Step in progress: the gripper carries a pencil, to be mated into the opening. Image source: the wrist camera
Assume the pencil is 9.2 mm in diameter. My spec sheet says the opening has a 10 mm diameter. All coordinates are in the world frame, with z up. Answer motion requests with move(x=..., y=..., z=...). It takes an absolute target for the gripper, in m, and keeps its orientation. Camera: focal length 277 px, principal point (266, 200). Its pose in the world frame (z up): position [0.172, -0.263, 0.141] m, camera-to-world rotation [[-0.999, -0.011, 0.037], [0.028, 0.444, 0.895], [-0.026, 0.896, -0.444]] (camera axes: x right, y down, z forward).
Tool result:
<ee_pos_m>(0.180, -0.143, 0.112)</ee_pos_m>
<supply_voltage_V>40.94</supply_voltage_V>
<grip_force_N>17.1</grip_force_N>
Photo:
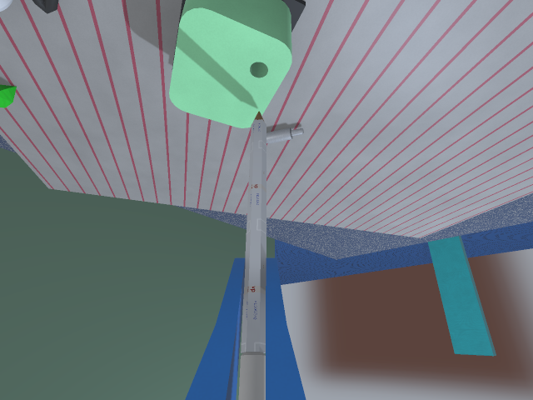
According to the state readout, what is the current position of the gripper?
(0.180, -0.143, 0.112)
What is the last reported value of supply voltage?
40.94 V
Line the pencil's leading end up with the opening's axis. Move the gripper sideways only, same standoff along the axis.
move(x=0.179, y=-0.172, z=0.112)
